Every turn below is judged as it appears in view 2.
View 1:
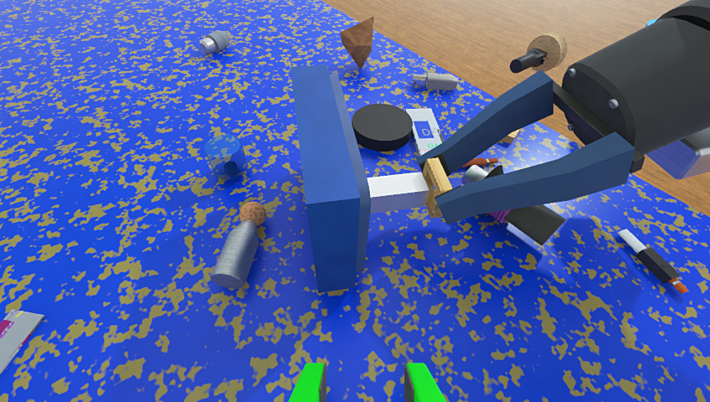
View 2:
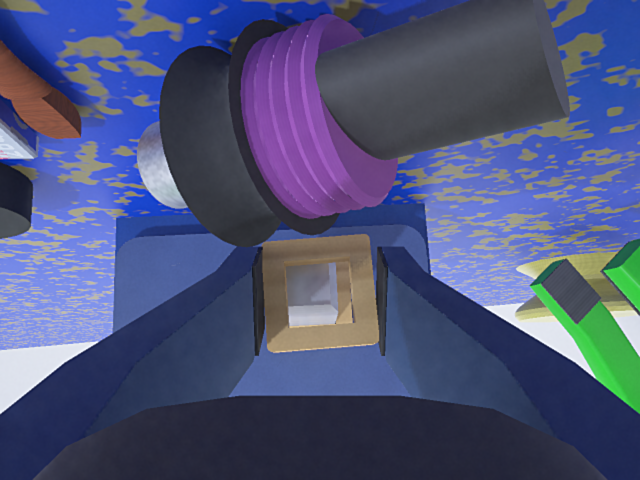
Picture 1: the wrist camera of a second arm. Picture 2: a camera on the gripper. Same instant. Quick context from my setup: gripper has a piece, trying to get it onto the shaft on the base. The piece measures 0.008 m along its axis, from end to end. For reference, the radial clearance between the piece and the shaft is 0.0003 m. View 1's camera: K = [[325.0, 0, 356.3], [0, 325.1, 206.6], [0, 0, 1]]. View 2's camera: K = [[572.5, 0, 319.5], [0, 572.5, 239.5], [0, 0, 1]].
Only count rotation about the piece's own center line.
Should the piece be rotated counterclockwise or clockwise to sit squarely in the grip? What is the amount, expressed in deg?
5° clockwise
